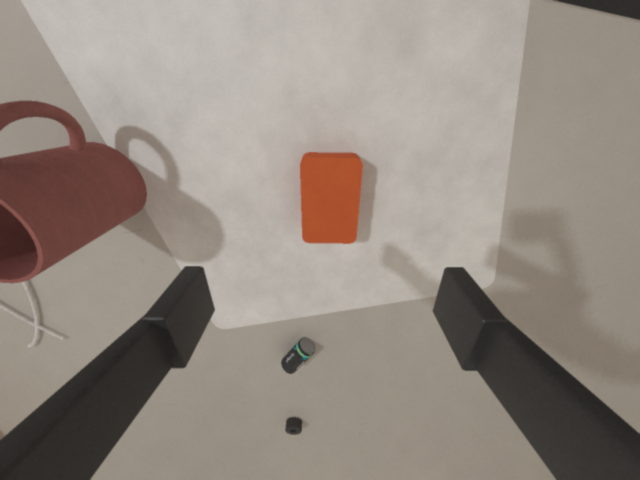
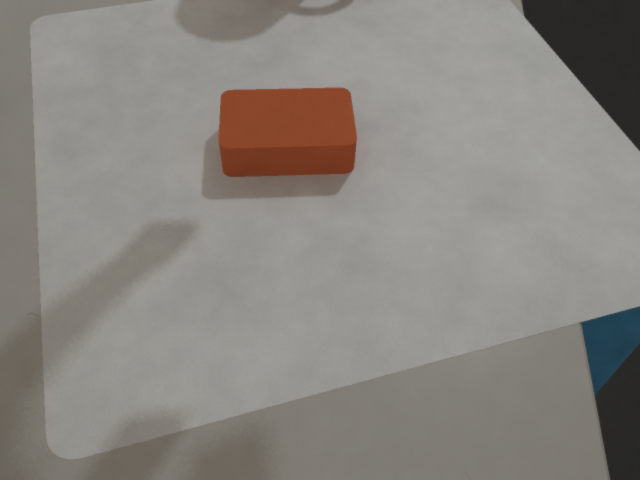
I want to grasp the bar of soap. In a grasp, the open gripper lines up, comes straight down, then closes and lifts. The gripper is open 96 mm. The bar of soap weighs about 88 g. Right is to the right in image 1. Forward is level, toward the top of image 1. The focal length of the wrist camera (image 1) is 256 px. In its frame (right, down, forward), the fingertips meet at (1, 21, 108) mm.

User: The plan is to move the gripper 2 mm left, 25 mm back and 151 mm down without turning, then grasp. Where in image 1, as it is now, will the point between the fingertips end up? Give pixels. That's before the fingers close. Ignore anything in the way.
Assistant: (321, 209)

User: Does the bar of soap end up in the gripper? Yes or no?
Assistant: Yes

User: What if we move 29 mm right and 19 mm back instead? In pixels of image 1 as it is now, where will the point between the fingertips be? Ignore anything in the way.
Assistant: (385, 323)

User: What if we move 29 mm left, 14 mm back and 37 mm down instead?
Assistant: (273, 265)

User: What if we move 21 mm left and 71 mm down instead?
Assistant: (291, 220)

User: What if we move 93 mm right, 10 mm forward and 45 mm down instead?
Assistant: (491, 224)

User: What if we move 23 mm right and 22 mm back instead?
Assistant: (372, 327)

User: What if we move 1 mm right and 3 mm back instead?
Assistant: (326, 295)

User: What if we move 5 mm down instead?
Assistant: (323, 282)
